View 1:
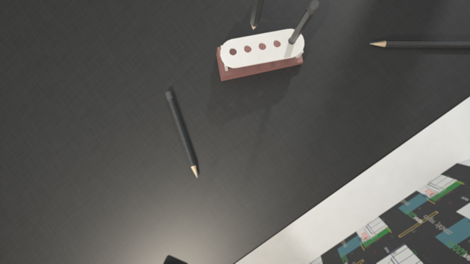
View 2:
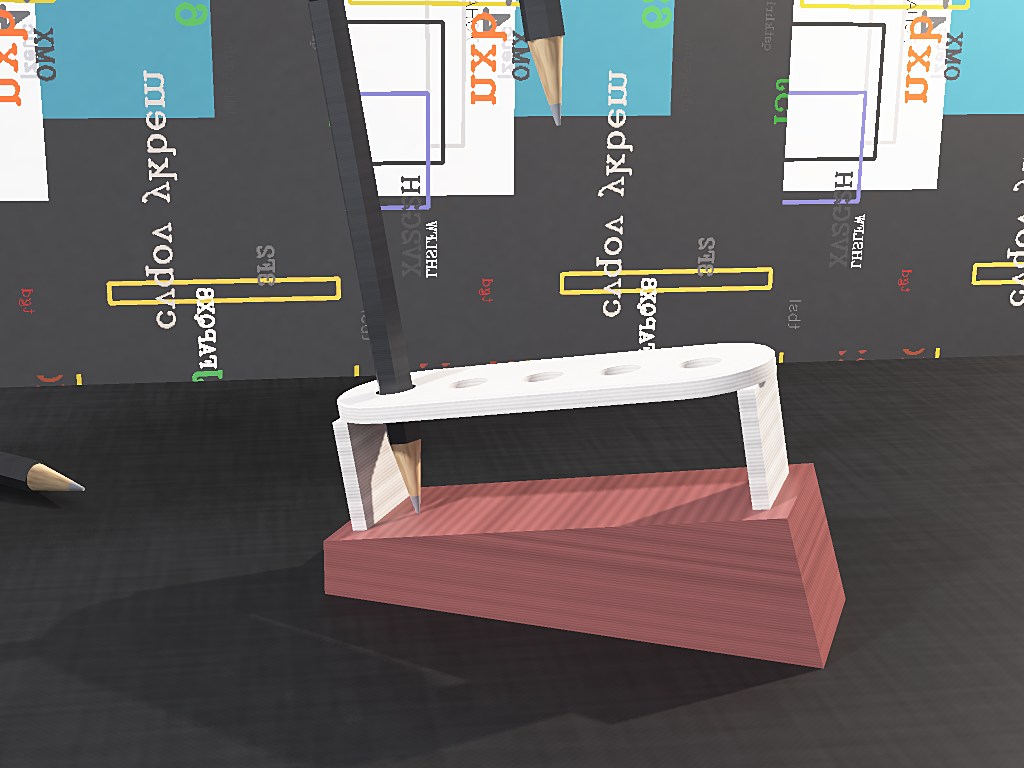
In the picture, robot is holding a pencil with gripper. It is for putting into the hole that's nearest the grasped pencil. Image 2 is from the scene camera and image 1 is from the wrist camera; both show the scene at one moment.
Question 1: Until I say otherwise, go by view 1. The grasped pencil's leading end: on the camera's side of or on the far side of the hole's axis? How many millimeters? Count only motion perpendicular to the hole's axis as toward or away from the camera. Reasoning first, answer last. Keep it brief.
View 1: leading end at [253, 29], hole at [247, 48]
View 2: leading end at [558, 125], hole at [619, 369]
Let g be the gap along the axis, d the offset away from view 1's camera, and s the offset to the right in view 1
s ≈ 2.0 mm
In view 1 it looks 16.3 mm out along the axis: 0.27 g + 0.96 d - 0.01 s = 16.3
In view 2 it looks 43.3 mm out along the axis: 0.98 g - 0.16 d + 0.12 s = 43.3
Solving: g = 44.7 mm, d = 4.4 mm
Answer: 4.4 mm to the far side

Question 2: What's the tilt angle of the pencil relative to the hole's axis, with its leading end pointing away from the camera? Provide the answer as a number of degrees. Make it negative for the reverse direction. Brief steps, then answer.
Leading end at [253, 29]
30 mm back along its center line: [255, 14]
If it were straight, that would be at [255, 14]
The difference has a component of 0.0 px away from the camera
At about 1.36 px/mm, that's 0.0 / 1.36 = 0.0 mm
Its back end leans asin(0.0 / 30) = 0° that way
Answer: 0

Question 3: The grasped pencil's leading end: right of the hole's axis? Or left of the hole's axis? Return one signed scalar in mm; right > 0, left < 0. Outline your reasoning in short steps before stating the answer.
Leading end at [253, 29], hole at [247, 48]
Gap along the axis ≈ 44.7 mm
Pushed straight in, it lands at [250, 44]
Its miss has a component of 2.0 px right
Scale that way ≈ 1.01 px/mm
Offset = 2.0 / 1.01 = 2.0 mm
Answer: 2.0

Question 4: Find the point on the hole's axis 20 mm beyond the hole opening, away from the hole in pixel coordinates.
[248, 42]

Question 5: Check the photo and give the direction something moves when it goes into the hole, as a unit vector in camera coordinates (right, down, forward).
[0.00, 0.00, 1.00]

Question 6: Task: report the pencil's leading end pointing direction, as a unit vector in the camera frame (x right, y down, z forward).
[0.00, 0.00, 1.00]

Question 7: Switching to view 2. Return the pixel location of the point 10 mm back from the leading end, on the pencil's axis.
[549, 66]

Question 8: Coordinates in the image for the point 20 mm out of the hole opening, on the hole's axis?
[603, 260]

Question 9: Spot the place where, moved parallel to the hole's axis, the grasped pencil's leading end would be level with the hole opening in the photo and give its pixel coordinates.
[596, 375]
